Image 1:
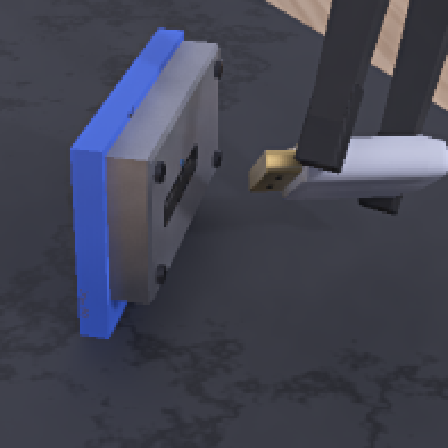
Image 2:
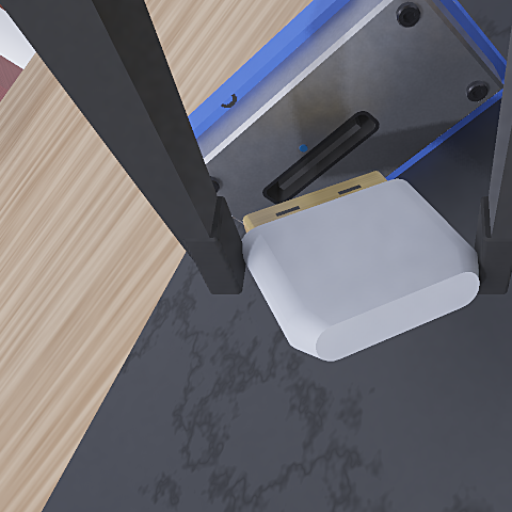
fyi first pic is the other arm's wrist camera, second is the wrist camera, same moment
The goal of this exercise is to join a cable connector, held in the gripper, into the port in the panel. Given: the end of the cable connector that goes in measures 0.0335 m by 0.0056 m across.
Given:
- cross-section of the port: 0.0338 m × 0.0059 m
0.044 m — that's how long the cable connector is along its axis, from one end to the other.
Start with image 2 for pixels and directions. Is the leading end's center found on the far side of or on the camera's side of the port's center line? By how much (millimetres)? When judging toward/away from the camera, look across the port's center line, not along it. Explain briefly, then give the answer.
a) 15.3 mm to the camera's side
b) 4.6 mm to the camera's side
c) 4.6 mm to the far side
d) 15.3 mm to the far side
Image 2: leading end at (314, 201), port at (319, 160)
Image 1: leading end at (256, 172), port at (181, 183)
Let g be the gap along the axis, d the offset away from image 2's camera, and s the offset to the right in image 2
s ≈ -3.2 mm
In image 2 it looks 9.0 mm out along the axis: 0.65 g + 0.76 d + 0.01 s = 9.0
In image 1 it looks 18.3 mm out along the axis: 0.98 g - 0.02 d + 0.21 s = 18.3
Solving: g = 19.3 mm, d = -4.6 mm
Answer: b
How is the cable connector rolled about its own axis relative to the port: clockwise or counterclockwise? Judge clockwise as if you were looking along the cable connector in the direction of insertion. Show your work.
Across its leading end, its midline runs from (244, 226) to (380, 179)
Matched to the port, that would run from (268, 256) to (362, 145)
So it's rolled about 36° clockwise
Answer: Clockwise
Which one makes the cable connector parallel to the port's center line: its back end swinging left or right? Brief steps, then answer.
Leading end at (314, 201)
30 mm back along its center line: (369, 273)
If it were straight, that would be at (334, 303)
The difference has a component of 39.4 px right
At about 5.03 px/mm, that's 39.4 / 5.03 = 7.8 mm
Its back end leans asin(7.8 / 30) = 15° that way, so its leading end points left
Answer: Left
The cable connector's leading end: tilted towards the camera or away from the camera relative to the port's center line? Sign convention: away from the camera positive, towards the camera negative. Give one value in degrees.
10
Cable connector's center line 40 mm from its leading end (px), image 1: (413, 167)
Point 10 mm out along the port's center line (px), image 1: (219, 187)
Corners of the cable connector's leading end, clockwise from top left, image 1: (265, 149), (266, 172), (249, 192), (248, 171)
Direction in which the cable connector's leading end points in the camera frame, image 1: [-1.00, 0.03, -0.04]
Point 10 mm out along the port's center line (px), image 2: (325, 186)
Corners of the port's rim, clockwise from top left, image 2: (263, 192), (362, 111), (378, 125), (280, 203)
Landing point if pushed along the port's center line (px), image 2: (304, 148)
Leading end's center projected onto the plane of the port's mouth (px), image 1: (181, 163)
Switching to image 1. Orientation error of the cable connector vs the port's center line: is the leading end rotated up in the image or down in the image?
Down
